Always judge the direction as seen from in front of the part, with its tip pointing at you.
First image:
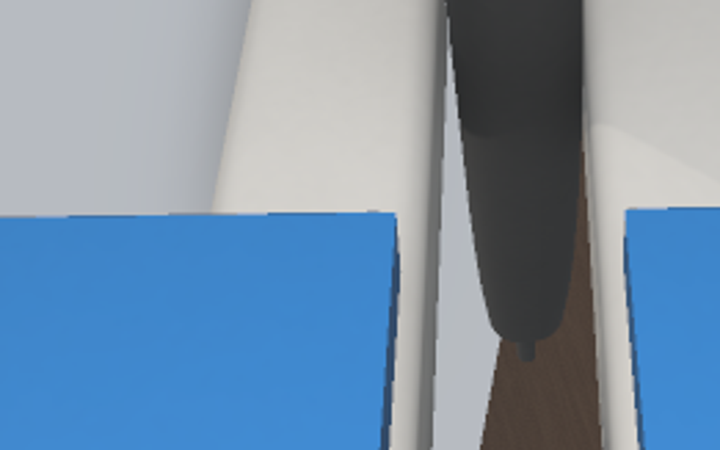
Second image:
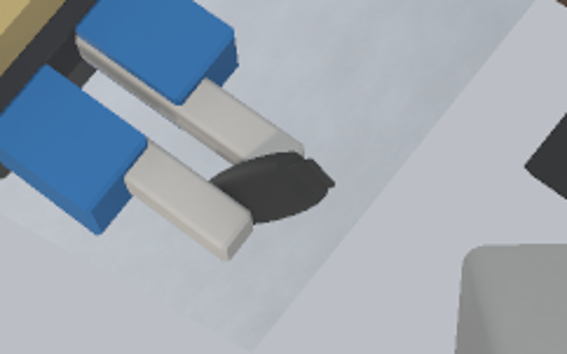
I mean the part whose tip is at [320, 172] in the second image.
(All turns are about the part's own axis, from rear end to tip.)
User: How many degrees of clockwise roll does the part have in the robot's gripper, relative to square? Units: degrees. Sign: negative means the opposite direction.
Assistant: 6

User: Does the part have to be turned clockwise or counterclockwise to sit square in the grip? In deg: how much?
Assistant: Counterclockwise, 6 degrees
